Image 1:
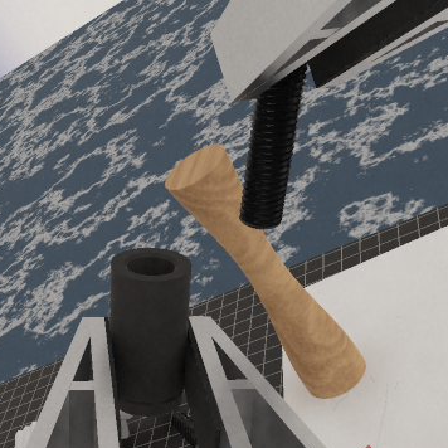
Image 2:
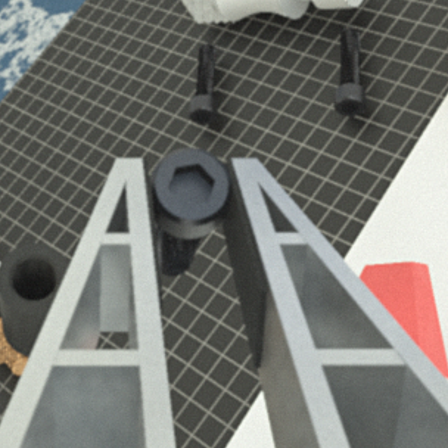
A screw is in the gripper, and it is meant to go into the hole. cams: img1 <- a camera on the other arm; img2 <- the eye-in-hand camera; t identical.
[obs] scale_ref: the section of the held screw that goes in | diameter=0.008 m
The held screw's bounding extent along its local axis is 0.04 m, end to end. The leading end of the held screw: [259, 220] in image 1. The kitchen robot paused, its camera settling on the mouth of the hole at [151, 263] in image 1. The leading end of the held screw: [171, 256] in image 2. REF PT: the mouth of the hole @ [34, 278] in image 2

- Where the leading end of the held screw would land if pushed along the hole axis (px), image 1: [258, 231]
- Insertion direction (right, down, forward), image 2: [-0.04, 0.47, 0.88]
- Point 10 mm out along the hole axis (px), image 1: [153, 209]
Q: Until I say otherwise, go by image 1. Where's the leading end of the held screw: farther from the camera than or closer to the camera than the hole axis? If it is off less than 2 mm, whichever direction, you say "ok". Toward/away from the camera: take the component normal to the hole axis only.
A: Farther
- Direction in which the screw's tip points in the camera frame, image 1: [-0.02, 0.83, 0.55]
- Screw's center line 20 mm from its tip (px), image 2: [180, 224]
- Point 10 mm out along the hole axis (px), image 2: [33, 257]
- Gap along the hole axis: 2 mm
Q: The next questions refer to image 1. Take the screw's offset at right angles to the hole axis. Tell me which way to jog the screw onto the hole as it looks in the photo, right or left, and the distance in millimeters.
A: Left, 19 millimeters
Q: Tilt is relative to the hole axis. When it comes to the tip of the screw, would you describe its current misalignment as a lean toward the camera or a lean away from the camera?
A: Away
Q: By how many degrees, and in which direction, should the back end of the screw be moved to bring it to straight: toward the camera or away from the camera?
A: 6°, away from the camera
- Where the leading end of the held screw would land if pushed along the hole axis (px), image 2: [170, 261]
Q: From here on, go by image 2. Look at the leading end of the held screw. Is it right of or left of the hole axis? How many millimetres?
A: 24 mm right
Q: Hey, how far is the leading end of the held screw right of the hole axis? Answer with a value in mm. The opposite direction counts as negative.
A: 24
